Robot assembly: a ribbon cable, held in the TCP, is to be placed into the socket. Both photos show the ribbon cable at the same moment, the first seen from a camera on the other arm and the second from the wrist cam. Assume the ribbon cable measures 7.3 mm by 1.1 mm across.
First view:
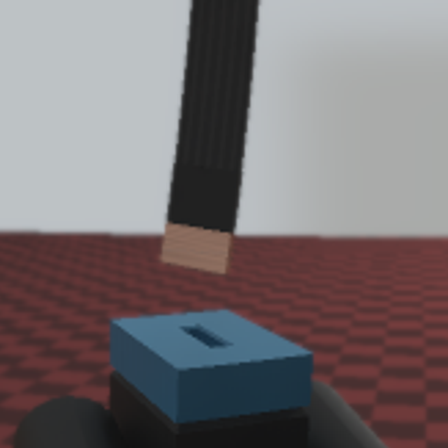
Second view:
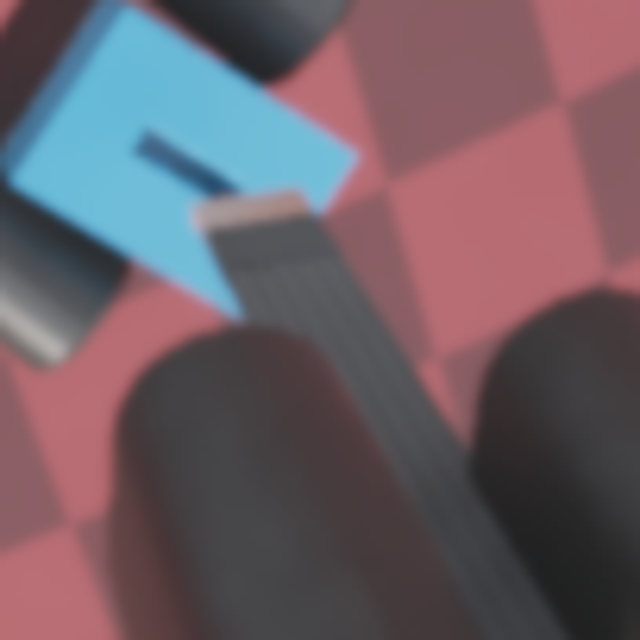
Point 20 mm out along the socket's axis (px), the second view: [286, 257]
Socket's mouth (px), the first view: [205, 336]
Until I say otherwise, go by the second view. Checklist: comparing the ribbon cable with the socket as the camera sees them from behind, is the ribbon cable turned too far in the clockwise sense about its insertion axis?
No
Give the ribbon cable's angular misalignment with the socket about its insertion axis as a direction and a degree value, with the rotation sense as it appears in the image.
anticlockwise 41 deg
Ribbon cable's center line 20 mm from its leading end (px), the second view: [326, 341]
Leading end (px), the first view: [194, 267]
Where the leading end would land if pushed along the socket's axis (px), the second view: [215, 176]
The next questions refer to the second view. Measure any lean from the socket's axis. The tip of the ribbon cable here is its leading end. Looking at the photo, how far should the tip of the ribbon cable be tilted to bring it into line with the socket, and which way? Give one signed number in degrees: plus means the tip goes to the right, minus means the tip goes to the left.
-4°
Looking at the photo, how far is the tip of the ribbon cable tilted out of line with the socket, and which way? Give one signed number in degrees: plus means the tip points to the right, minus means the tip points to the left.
4°
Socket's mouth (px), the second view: [189, 169]
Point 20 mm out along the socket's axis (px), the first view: [206, 132]
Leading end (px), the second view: [245, 202]
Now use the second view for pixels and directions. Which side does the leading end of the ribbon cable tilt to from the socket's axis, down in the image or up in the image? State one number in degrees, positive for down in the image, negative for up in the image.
-7
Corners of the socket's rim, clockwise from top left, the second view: [148, 127], [243, 186], [228, 210], [132, 151]
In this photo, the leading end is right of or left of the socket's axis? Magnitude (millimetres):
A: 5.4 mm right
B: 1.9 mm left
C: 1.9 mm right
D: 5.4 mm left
C
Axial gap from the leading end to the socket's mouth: 6.6 mm
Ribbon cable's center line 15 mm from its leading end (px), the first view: [213, 117]
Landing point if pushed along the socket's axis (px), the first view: [193, 332]
